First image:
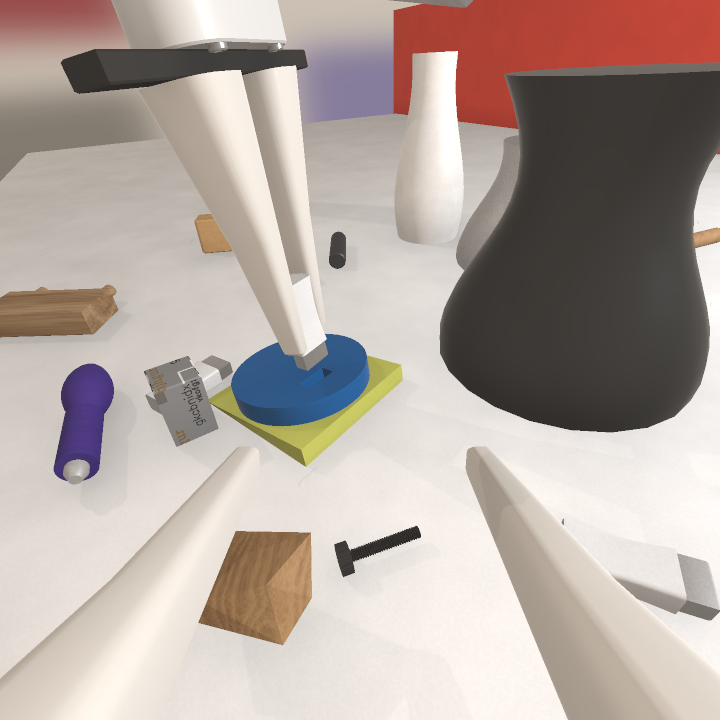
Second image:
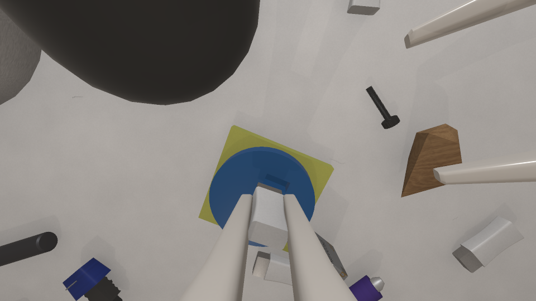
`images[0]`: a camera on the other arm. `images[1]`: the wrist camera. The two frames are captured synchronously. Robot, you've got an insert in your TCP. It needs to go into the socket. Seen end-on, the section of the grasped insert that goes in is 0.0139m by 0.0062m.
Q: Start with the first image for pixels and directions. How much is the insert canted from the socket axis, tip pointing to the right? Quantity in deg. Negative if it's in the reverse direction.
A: 2

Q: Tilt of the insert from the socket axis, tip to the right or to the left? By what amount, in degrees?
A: Right, 2°

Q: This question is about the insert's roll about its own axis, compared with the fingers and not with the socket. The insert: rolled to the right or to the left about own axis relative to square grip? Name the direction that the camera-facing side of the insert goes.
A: Left

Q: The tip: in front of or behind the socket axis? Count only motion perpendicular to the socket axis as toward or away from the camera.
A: Behind

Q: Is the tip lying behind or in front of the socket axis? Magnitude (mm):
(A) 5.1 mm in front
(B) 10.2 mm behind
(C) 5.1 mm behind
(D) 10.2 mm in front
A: C

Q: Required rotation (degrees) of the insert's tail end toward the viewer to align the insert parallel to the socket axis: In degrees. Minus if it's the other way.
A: -2
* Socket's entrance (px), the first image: (316,377)
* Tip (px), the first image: (313,361)
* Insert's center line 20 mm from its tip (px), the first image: (301,322)
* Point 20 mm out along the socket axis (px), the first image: (306,337)
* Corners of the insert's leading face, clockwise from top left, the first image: (298,367), (318,352), (327,354), (307,370)
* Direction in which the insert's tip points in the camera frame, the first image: [0.18, 0.82, 0.55]
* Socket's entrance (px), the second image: (276,183)
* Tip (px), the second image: (267,190)
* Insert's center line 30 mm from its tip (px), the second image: (267,222)
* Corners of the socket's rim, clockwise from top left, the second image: (267,173), (290,182), (285,192), (262,183)
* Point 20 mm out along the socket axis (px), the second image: (275,199)
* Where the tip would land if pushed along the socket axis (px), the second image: (268,186)
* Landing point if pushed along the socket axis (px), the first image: (315,371)
